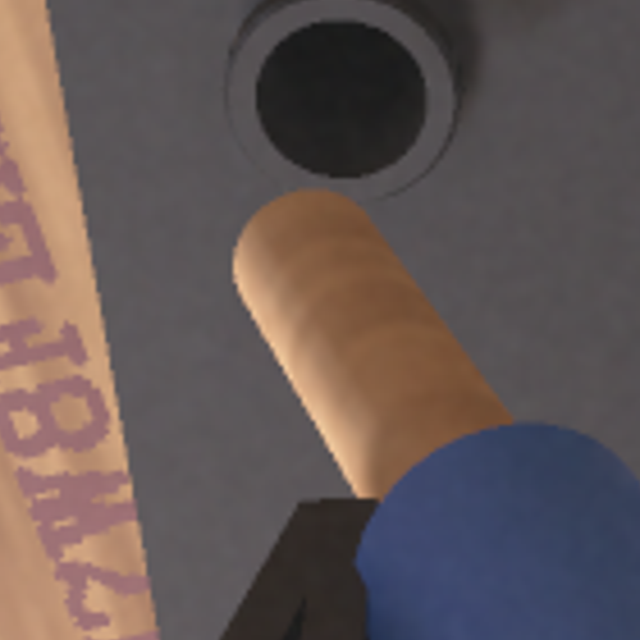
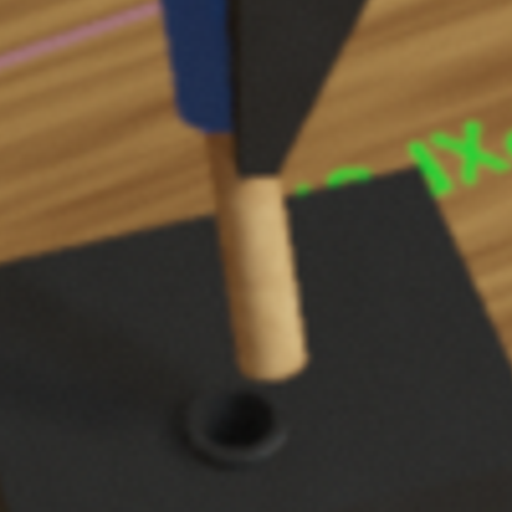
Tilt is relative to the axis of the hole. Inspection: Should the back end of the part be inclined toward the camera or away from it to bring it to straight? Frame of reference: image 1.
The back end should be inclined 6° away from the camera.
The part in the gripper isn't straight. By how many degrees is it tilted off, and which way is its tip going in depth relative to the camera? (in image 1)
6°, tip away from the camera
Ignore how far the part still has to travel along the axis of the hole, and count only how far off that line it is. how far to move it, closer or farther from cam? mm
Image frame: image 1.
closer, 5 mm
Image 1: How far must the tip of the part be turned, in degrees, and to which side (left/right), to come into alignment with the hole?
17 degrees, right
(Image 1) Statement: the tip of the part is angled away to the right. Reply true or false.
false
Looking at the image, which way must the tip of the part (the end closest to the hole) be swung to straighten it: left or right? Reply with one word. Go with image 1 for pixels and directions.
right
